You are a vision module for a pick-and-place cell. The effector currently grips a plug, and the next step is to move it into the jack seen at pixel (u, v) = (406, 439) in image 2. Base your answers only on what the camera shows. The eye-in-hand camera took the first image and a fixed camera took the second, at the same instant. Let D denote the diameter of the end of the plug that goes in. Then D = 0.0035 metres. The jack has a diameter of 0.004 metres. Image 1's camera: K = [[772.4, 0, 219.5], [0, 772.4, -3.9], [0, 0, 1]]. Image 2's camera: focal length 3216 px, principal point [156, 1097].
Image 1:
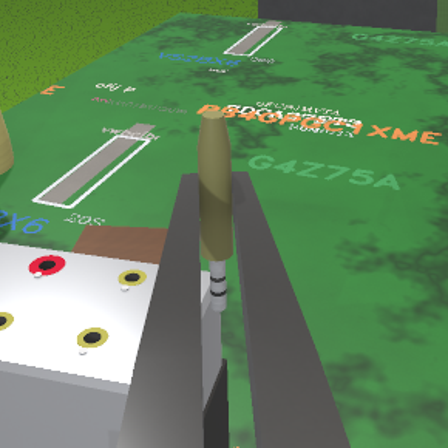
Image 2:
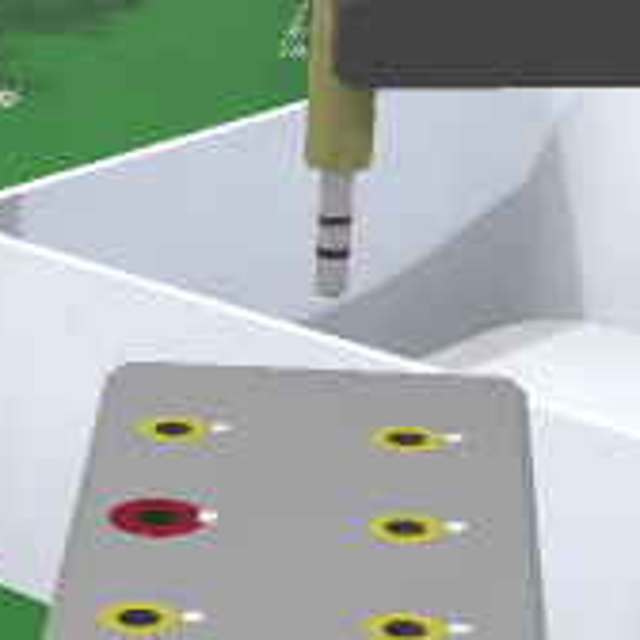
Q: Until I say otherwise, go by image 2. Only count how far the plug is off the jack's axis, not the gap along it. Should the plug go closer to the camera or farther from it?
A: Closer
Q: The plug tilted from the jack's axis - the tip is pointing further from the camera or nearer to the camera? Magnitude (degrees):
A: 0 degrees
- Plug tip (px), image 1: [218, 308]
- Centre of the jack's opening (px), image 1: [92, 337]
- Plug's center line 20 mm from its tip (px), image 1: [216, 227]
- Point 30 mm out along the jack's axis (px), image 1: [83, 215]
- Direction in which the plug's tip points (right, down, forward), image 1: [0.02, 0.97, 0.23]
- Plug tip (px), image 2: [330, 292]
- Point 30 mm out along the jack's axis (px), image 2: [425, 142]
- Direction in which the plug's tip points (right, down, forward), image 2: [-0.03, 0.85, 0.53]
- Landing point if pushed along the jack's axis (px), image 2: [328, 346]
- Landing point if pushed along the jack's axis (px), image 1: [219, 332]
